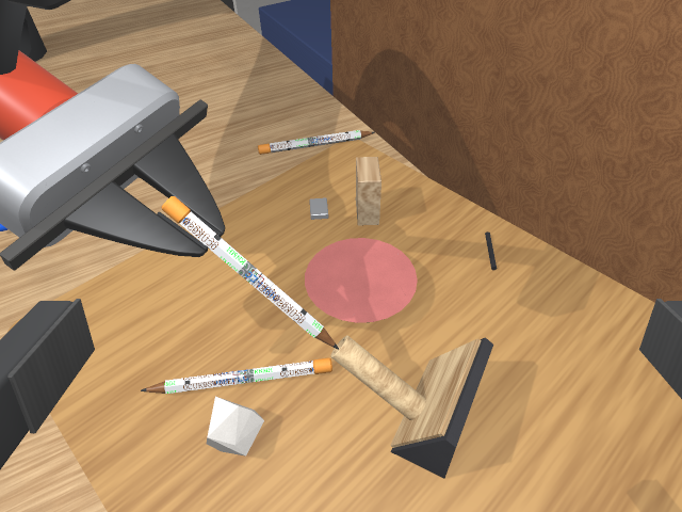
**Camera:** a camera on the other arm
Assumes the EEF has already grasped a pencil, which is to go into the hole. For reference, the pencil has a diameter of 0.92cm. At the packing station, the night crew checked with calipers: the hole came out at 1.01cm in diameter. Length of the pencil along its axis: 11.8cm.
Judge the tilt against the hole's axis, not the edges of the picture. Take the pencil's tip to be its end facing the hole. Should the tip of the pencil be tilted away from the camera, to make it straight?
No
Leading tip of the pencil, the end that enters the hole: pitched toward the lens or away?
Away
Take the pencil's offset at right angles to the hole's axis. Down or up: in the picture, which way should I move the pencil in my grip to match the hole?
up
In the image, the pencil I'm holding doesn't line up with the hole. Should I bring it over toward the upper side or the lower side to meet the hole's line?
upper
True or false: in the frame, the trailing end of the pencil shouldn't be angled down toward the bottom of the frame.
False
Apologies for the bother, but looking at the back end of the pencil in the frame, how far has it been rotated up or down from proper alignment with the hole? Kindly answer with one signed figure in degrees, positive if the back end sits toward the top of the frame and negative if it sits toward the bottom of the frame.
+1.7°
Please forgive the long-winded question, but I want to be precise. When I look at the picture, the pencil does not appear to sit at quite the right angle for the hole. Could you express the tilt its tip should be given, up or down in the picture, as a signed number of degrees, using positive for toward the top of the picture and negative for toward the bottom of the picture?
+1.7°
